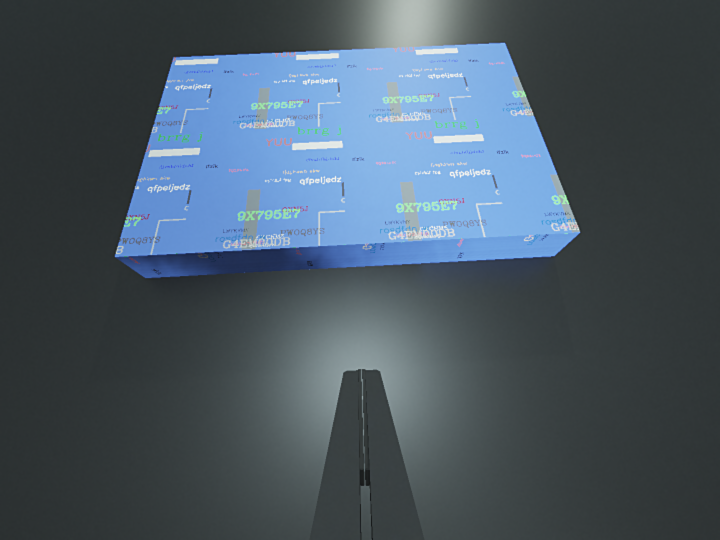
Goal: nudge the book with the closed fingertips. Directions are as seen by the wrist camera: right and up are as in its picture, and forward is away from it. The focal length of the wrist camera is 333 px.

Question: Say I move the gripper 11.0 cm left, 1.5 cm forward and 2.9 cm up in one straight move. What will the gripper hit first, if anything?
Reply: Nothing
